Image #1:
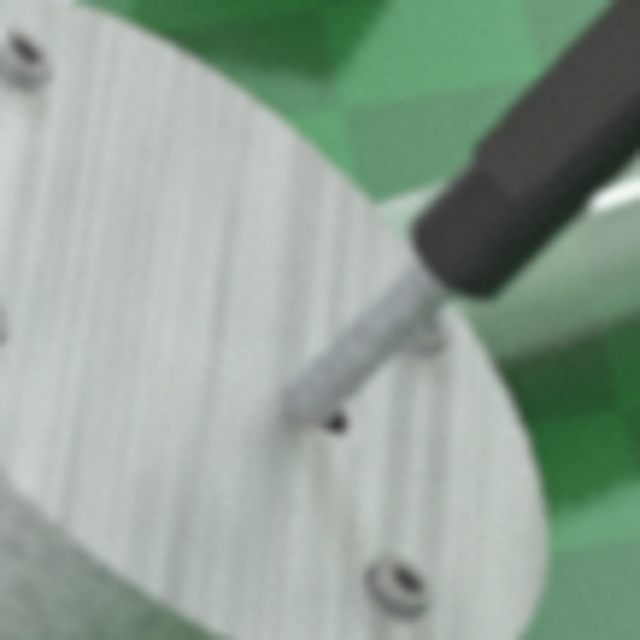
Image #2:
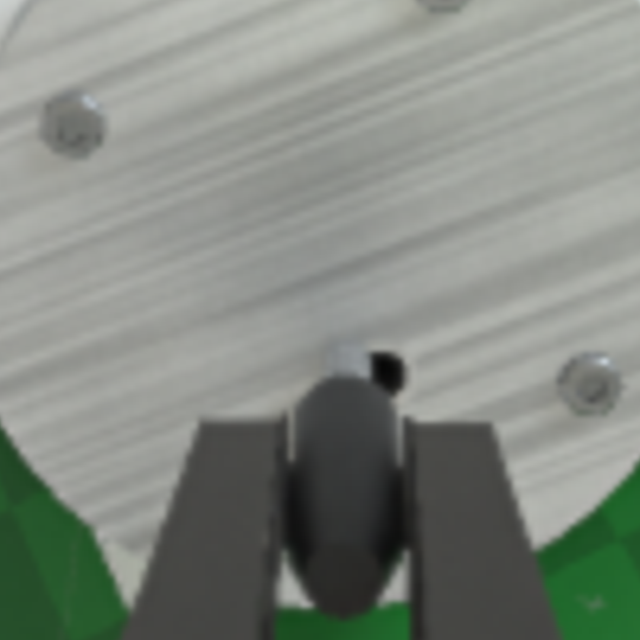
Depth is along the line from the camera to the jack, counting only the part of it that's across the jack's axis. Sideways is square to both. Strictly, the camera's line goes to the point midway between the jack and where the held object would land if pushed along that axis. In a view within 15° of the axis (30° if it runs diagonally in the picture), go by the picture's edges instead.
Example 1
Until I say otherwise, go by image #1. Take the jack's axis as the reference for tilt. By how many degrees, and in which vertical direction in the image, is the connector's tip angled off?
2° down
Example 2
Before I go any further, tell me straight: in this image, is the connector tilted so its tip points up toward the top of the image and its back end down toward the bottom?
No
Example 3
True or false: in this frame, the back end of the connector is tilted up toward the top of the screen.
True
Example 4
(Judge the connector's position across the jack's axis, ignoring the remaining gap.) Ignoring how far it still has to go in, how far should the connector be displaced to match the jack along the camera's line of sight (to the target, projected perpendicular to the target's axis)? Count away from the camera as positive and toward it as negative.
+3 mm
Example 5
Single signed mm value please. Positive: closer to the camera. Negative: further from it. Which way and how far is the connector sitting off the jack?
3
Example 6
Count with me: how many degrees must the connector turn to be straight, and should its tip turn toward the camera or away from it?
3 degrees, toward the camera.
